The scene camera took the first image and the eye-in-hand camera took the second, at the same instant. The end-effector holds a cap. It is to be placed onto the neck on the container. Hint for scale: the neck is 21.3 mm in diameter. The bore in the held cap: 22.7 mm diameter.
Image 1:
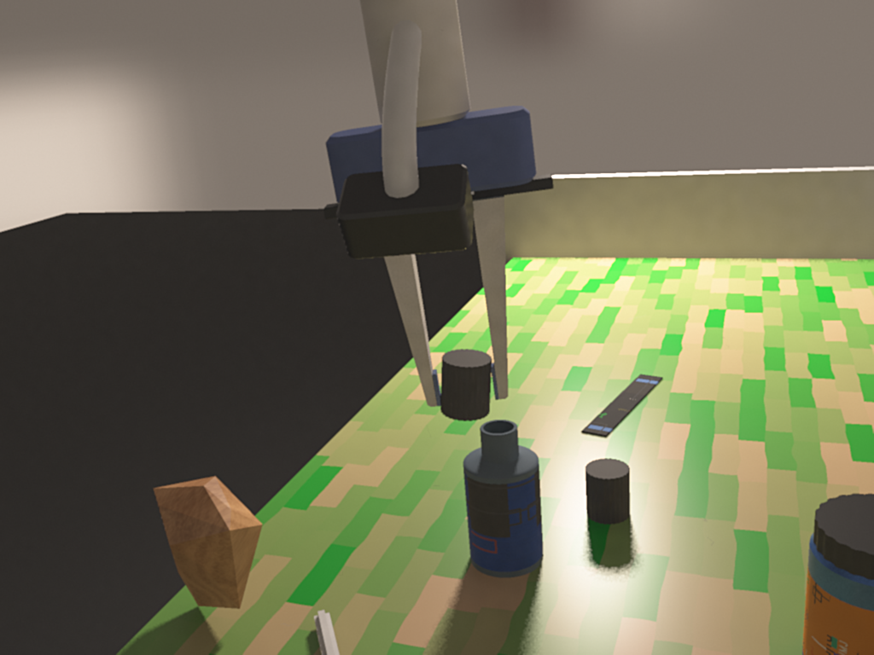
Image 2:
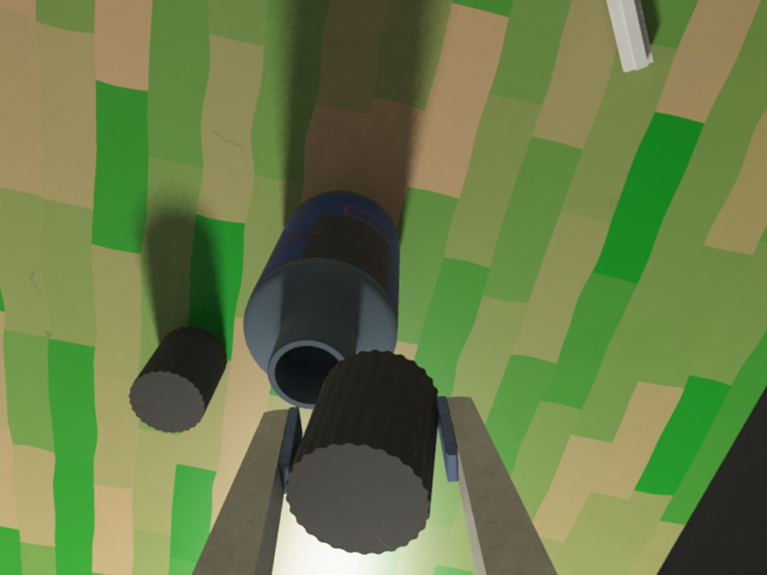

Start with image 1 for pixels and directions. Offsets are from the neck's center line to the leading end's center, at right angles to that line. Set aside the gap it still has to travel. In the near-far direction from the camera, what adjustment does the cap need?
Move it nearer the camera.
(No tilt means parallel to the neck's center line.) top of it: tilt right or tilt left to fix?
left
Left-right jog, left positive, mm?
-18 mm
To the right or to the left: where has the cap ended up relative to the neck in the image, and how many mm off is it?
To the left, 18 mm
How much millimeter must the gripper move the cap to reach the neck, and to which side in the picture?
18 mm to the right
